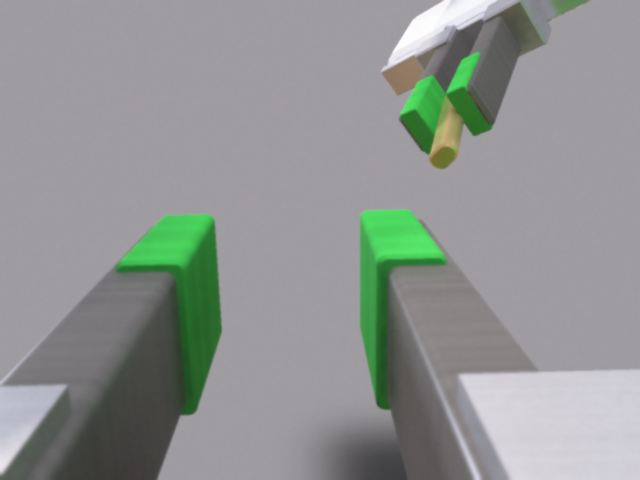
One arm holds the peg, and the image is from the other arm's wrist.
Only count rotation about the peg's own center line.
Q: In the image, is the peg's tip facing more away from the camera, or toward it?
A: toward
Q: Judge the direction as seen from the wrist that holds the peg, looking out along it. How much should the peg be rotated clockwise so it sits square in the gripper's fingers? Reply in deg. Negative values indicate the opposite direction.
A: -21
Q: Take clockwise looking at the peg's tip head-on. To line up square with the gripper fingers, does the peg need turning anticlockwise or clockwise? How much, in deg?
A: clockwise, 21 degrees
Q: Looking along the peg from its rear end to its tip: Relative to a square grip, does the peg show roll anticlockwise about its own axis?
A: no
